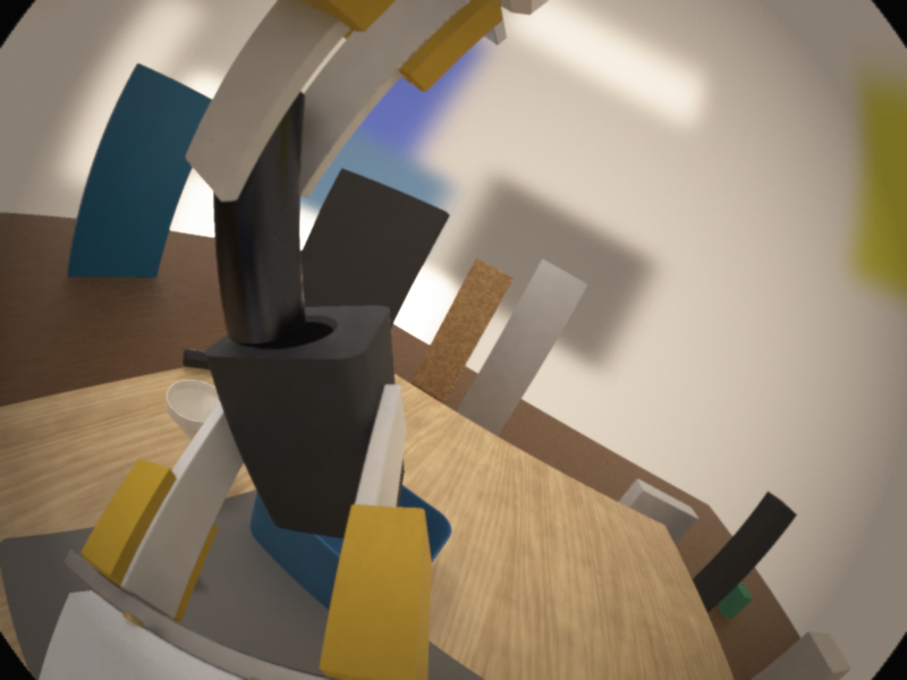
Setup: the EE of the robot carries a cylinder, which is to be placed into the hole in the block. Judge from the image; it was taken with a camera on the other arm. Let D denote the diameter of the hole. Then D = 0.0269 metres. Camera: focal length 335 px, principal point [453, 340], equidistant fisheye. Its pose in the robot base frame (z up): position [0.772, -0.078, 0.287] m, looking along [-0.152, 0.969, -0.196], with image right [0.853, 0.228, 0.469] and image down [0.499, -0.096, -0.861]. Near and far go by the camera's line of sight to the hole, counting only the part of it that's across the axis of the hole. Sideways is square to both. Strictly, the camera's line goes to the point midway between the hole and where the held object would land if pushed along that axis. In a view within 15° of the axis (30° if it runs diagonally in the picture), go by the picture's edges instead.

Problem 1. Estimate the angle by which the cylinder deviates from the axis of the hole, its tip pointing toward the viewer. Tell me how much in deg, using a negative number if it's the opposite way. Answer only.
-3

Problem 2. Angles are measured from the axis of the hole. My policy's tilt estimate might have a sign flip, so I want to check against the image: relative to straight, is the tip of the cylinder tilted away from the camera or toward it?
The tip is tilted away from the camera.

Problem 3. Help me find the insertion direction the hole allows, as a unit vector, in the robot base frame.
[0.41, 0.27, -0.87]

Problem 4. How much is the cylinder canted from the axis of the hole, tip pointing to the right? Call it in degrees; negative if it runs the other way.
-2

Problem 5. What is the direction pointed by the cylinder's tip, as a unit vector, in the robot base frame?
[0.35, 0.28, -0.90]

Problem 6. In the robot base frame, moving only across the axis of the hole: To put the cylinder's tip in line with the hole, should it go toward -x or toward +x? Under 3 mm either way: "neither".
+x

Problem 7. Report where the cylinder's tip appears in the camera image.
[267, 332]

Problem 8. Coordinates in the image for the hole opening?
[291, 330]

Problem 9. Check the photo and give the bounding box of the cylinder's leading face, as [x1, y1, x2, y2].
[234, 320, 300, 347]

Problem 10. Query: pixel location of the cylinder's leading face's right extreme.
[300, 327]

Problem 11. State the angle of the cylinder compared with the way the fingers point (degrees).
39

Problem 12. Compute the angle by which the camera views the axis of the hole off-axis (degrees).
72

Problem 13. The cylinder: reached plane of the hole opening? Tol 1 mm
yes

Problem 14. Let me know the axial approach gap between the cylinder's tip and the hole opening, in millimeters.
1

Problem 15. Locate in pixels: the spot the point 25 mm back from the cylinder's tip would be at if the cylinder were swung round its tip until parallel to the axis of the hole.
[255, 253]

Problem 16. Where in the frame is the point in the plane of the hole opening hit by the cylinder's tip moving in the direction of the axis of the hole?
[267, 334]

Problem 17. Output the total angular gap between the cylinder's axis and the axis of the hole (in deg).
4
